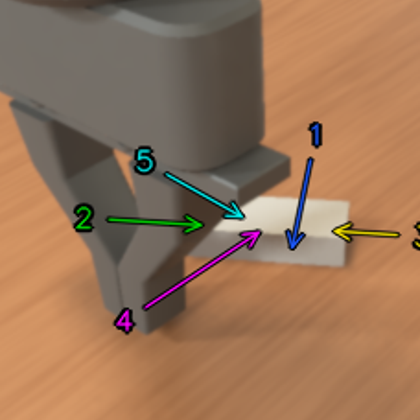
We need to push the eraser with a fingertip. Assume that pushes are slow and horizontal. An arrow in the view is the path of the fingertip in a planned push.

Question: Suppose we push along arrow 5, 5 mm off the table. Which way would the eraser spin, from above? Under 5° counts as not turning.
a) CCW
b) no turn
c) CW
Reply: a
